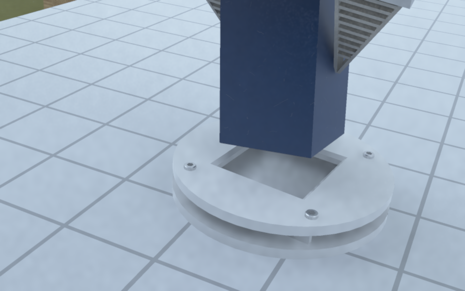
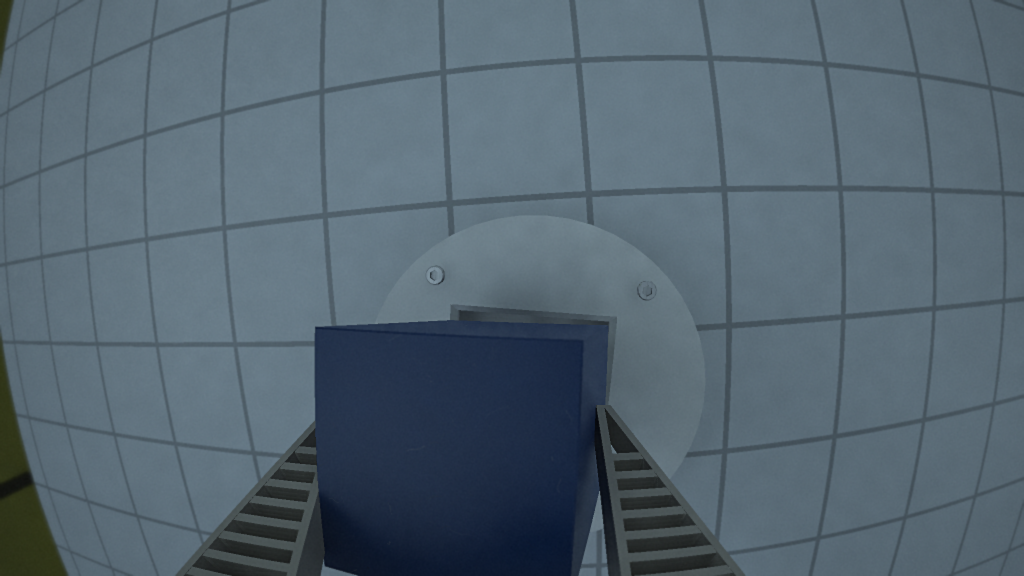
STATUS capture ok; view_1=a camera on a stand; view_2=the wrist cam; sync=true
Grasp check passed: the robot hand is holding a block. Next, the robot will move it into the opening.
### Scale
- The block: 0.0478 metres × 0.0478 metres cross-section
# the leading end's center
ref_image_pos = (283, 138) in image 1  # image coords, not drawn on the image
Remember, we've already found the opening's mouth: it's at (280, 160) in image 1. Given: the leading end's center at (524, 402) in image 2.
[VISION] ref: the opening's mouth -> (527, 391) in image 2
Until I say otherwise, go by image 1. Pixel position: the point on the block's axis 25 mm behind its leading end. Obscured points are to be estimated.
(285, 89)
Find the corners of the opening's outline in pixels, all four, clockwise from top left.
(215, 163), (263, 131), (342, 157), (302, 196)
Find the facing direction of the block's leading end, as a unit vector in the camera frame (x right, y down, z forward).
[-0.01, 0.96, 0.29]
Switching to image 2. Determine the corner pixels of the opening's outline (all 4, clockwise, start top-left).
(456, 310), (610, 322), (594, 465), (450, 452)
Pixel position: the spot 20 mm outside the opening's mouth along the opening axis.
(522, 411)
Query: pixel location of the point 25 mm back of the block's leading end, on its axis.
(503, 420)
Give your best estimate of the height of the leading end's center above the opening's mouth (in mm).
12.7
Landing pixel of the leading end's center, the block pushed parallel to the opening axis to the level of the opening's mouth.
(527, 390)
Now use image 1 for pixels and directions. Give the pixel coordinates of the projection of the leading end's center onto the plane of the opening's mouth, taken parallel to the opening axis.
(281, 160)
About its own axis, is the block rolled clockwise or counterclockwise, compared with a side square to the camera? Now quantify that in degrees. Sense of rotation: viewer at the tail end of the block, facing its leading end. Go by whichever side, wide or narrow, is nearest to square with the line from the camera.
23 degrees clockwise
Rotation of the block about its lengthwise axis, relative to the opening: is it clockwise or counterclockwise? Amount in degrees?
3 degrees counterclockwise
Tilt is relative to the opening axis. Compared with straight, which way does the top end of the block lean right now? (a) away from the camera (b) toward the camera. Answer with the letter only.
a
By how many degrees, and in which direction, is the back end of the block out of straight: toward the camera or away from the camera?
10°, away from the camera
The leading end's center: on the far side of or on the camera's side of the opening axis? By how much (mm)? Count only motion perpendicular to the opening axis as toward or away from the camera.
0.2 mm to the far side
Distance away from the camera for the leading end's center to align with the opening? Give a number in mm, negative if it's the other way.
-0.2
